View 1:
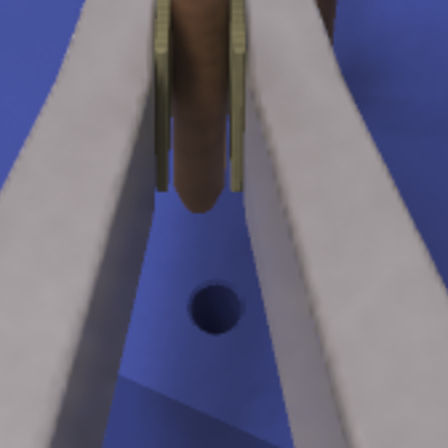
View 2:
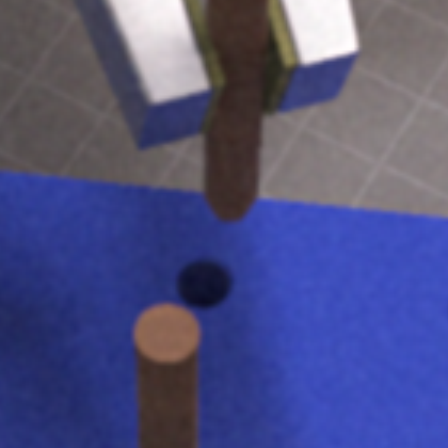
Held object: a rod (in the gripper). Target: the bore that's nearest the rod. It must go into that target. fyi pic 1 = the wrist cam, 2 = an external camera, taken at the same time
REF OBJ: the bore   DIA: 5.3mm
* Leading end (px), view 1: (199, 198)
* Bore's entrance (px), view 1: (216, 307)
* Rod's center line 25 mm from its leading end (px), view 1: (200, 27)
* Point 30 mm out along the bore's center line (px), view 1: (219, 128)
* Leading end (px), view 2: (230, 207)
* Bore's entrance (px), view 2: (203, 282)
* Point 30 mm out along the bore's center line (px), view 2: (205, 112)
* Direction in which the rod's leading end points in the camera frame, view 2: [0.02, 0.42, 0.91]
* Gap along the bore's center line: 16 mm
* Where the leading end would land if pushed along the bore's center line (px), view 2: (227, 293)
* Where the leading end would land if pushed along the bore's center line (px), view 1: (198, 289)
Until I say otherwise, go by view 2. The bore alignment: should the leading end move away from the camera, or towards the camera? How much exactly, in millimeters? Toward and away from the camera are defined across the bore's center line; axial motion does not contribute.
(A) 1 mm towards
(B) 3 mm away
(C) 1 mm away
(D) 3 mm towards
C
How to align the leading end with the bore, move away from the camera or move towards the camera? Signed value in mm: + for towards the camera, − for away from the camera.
-1
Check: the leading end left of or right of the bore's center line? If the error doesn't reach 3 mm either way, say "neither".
neither
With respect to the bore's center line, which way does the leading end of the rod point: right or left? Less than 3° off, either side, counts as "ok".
ok
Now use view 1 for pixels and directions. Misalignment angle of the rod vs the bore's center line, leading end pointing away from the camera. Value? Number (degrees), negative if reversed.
-0.3
